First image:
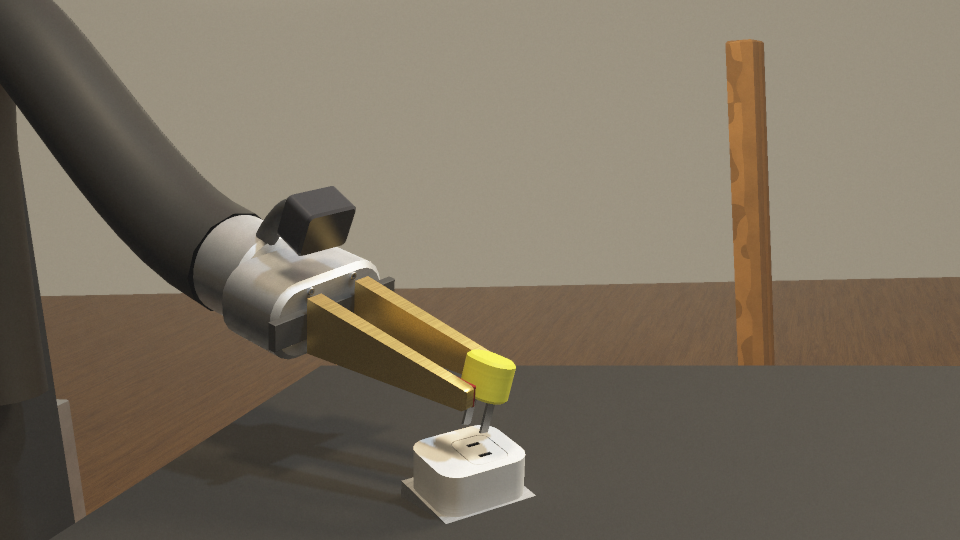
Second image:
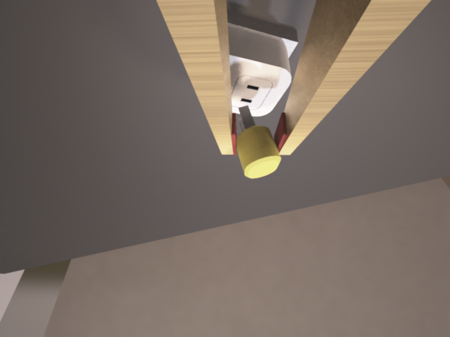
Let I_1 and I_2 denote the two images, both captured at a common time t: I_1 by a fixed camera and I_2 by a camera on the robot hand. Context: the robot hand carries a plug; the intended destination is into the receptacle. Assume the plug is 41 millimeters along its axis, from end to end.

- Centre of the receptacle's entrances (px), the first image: (479, 449)
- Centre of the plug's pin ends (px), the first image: (474, 428)
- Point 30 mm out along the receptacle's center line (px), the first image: (480, 400)
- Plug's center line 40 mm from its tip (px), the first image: (491, 359)
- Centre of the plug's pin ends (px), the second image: (242, 112)
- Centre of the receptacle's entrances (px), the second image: (249, 94)
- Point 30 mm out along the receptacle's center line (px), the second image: (251, 132)
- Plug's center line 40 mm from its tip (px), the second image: (262, 167)
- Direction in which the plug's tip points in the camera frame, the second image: [-0.26, -0.90, 0.35]
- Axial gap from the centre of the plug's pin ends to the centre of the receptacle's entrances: 15.0 mm
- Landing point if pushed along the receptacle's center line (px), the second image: (242, 94)
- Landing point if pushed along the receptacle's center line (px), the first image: (473, 452)

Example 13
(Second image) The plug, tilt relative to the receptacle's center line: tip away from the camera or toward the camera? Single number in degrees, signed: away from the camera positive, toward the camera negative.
-3

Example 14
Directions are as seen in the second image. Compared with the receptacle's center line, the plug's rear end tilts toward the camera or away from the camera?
Away

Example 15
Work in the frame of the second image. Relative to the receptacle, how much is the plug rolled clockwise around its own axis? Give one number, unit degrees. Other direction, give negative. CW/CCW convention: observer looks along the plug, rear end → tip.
-18

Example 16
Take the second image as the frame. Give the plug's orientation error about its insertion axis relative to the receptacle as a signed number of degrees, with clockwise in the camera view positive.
-18°

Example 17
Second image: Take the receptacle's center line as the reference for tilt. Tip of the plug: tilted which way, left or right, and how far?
15° to the left

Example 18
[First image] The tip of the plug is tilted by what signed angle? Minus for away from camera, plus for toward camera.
+10°

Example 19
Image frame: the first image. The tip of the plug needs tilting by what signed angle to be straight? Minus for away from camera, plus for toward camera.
-10°
